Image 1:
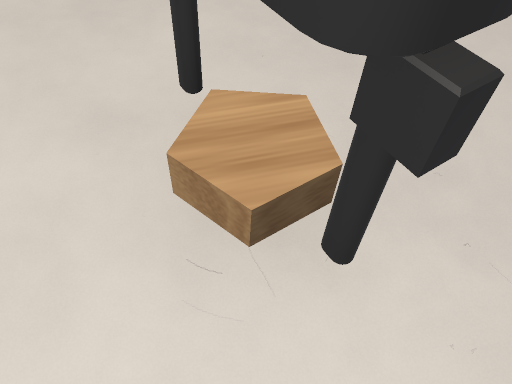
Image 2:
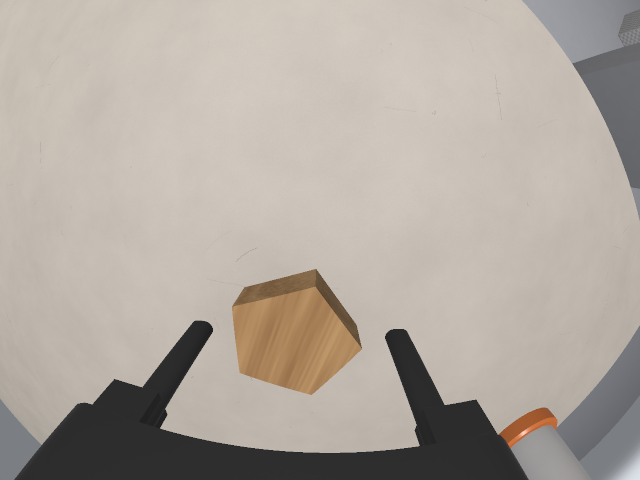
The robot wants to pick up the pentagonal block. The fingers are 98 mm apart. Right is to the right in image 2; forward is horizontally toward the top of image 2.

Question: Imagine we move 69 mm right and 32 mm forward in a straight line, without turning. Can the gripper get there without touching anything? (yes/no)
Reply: no
